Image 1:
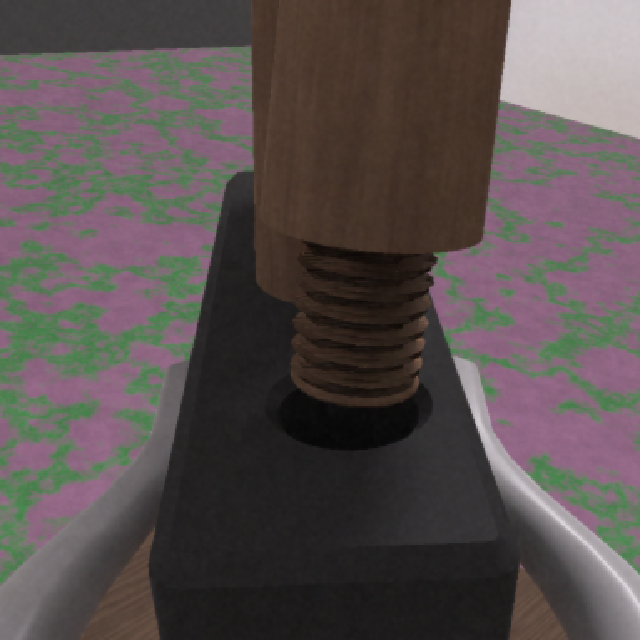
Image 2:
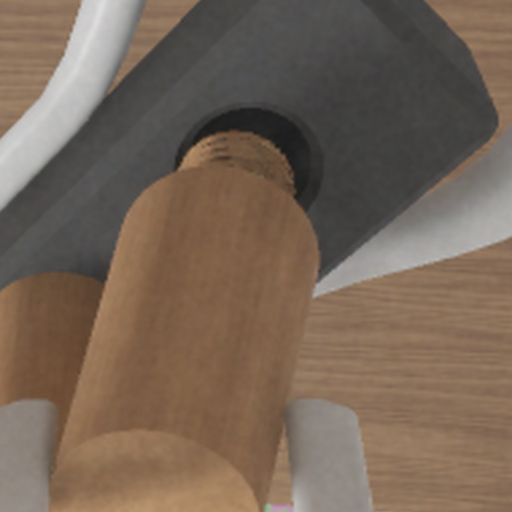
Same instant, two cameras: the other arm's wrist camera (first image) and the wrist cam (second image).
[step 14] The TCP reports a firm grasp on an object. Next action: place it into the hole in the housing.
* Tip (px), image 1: (353, 381)
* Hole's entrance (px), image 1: (348, 401)
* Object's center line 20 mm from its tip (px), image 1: (371, 217)
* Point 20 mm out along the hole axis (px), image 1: (348, 244)
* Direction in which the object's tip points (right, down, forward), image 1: [-0.08, 0.91, 0.42]
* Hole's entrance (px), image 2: (248, 172)
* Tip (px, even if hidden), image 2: (236, 182)
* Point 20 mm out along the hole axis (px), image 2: (255, 247)
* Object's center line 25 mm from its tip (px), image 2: (212, 281)
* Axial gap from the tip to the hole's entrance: 1.9 mm
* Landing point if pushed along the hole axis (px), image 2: (236, 176)
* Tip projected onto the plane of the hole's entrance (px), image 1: (353, 394)

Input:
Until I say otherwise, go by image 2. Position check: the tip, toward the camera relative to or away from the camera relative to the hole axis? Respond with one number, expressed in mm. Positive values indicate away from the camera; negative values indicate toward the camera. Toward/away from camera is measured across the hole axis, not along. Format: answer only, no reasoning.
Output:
0.4

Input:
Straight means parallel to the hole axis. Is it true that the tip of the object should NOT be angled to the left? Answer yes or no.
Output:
no

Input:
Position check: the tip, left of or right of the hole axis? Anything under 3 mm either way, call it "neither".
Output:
neither

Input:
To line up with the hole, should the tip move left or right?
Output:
Right

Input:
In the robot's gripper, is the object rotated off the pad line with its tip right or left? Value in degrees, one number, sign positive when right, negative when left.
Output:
9

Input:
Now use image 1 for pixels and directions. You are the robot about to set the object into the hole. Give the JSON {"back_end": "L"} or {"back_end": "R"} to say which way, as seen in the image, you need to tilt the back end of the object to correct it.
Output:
{"back_end": "L"}

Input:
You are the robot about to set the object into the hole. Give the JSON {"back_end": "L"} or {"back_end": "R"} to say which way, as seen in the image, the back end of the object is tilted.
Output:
{"back_end": "R"}

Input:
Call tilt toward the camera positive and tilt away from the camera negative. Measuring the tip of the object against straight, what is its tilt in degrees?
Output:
+7°

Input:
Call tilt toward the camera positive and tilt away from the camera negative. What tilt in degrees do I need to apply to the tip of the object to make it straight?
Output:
-7°
